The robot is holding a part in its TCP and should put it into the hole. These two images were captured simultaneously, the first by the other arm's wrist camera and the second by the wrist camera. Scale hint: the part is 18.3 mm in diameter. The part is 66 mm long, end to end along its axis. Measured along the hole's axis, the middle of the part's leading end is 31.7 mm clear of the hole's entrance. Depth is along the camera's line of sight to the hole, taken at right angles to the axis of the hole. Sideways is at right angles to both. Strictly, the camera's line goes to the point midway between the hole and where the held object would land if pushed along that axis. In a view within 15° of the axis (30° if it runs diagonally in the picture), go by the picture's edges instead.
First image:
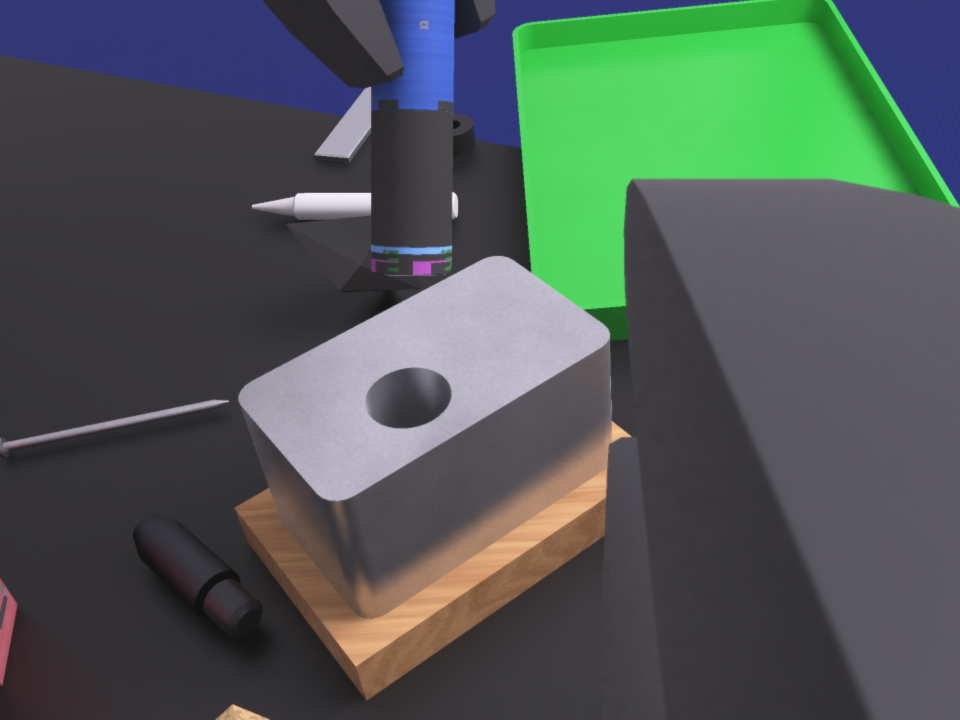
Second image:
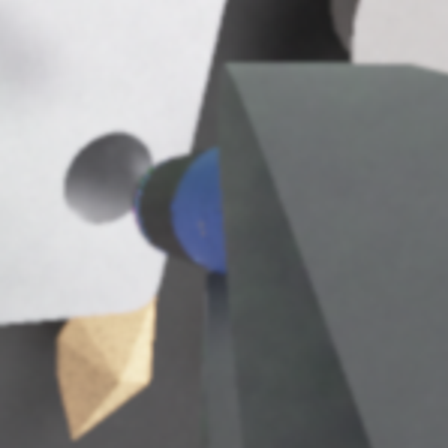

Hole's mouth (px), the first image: [408, 397]
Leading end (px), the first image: [411, 272]
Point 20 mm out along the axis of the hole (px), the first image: [395, 335]
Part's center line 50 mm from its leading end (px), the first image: [412, 45]
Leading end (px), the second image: [183, 206]
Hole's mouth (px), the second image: [109, 178]
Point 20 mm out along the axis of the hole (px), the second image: [156, 221]
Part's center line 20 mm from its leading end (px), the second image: [209, 208]
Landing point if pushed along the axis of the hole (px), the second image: [102, 140]
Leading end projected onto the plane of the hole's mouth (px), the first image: [429, 374]
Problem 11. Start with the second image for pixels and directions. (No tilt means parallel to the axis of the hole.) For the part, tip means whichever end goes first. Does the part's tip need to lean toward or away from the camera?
It needs to lean toward the camera.
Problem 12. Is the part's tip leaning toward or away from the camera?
It's leaning away from the camera.
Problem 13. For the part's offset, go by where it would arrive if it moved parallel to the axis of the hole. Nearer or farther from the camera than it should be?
nearer
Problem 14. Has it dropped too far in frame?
No
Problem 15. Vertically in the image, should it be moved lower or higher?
Lower
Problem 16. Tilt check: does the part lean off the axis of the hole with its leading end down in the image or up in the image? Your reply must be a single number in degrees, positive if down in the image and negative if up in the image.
+6.4
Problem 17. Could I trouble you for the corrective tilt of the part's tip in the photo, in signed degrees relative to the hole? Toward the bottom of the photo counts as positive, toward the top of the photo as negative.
-6.4°
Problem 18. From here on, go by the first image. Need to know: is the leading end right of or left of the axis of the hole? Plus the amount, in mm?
Right, 6.2 mm
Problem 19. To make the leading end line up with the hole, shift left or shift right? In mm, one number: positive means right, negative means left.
-6.2
